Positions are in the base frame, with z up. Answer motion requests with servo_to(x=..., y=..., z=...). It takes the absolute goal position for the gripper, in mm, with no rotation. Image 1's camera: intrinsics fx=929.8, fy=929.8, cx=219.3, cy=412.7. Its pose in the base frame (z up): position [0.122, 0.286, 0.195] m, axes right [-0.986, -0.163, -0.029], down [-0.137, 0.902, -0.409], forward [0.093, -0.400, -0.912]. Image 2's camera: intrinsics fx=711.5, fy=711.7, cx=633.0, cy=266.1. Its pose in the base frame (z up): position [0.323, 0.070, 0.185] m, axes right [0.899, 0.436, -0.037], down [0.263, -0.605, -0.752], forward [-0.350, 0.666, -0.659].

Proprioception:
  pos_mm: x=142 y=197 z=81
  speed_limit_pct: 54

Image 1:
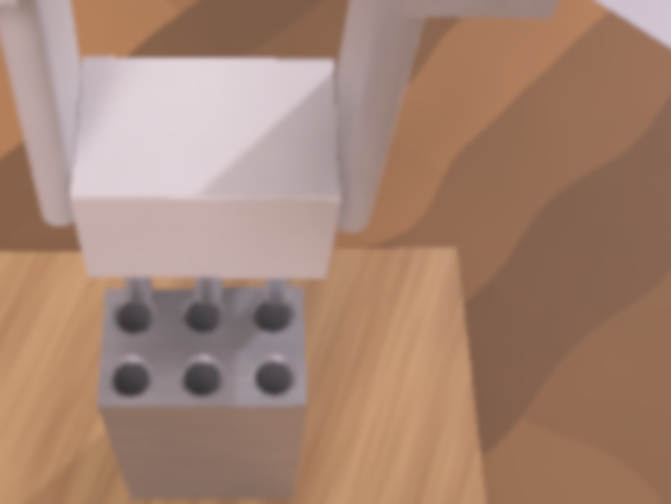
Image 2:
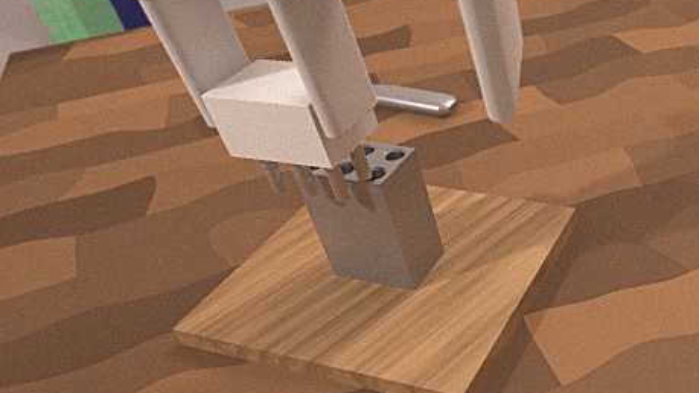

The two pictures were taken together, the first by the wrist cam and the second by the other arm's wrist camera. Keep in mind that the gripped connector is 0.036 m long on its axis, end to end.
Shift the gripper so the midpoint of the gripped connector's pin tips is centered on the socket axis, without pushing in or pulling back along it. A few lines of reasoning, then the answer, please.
Now at x=142 y=197 z=81
Move by x=-2 y=16 z=0
x: 142 - 2 = 140
y: 197 + 16 = 213
z: 81 + 0 = 81
Answer: servo_to(x=140, y=213, z=81)
